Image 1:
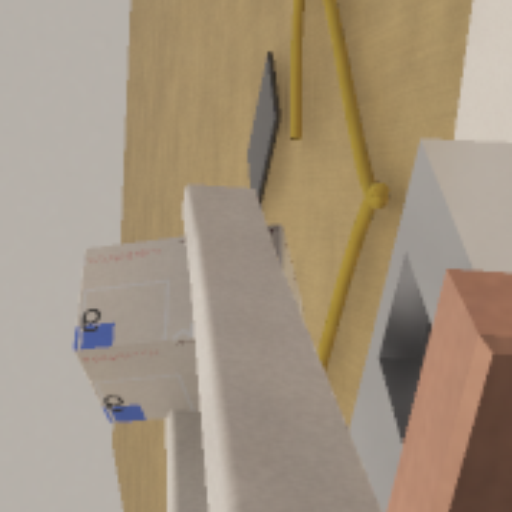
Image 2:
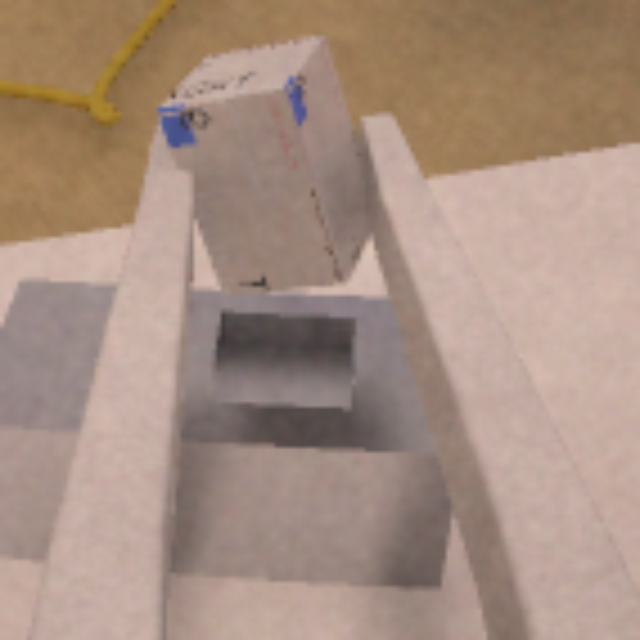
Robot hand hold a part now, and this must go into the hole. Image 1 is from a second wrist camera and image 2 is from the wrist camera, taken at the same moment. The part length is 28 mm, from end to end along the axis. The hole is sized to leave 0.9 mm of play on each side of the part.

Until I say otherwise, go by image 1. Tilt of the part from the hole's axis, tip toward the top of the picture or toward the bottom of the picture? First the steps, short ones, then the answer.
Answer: Tip at (294, 315)
20 mm back along its center line: (152, 330)
If it were straight, that would be at (148, 309)
The difference has a component of 20.3 px toward the bottom of the picture
At about 7.19 px/mm, that's 20.3 / 7.19 = 2.8 mm
Its back end leans asin(2.8 / 20) = 8° that way, so its tip points toward the top of the picture
So: up

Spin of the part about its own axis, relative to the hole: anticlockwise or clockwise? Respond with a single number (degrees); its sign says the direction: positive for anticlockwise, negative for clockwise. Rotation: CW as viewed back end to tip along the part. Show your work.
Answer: Across its tip, its midline runs from (293, 265) to (295, 368)
Matched to the hole, that would run from (295, 274) to (293, 358)
So it's rolled about 12° clockwise
So: -12

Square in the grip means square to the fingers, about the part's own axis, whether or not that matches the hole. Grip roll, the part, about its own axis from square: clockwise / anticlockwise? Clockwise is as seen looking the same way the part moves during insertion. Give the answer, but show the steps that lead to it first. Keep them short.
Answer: Across its tip, its midline runs from (293, 265) to (295, 368)
Square in the fingers, that would run from (297, 283) to (291, 349)
So it's rolled about 22° clockwise
So: clockwise

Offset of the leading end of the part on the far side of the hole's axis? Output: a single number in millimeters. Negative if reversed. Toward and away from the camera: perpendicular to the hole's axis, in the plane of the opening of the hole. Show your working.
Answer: Image 1: tip at (294, 315), hole at (405, 351)
Image 2: tip at (303, 257), hole at (283, 358)
Let g be the gap along the axis, d the offset away from image 1's camera, and s the offset downward in image 1
s ≈ -4.5 mm
In image 1 it looks 14.9 mm out along the axis: 0.96 g + 0.28 d = 14.9
In image 2 it looks 2.6 mm across the axis (right is positive): -0.59 d - 0.81 s = 2.6
Solving: g = 15.0 mm, d = 1.8 mm
So: 1.8

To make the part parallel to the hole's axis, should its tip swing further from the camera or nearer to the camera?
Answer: further
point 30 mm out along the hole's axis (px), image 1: (185, 343)
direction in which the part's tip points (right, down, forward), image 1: [0.96, -0.12, -0.25]
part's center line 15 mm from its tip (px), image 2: (272, 160)
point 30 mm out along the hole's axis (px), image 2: (285, 181)
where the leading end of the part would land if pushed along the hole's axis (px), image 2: (302, 340)
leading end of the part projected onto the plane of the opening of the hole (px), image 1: (403, 319)
